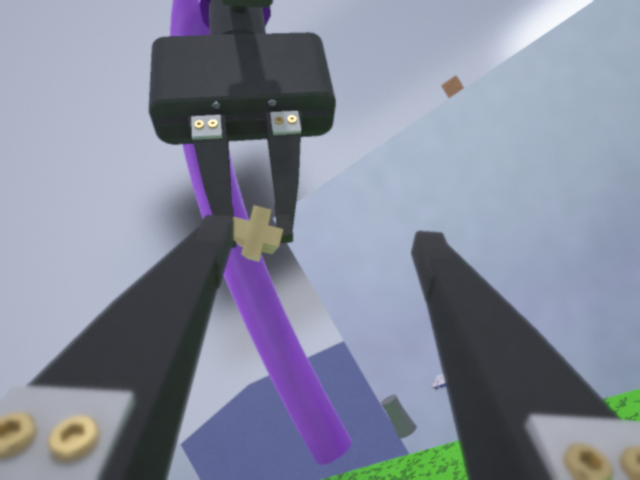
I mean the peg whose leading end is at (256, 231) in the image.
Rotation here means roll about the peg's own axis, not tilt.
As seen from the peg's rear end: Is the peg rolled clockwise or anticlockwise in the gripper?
Anticlockwise
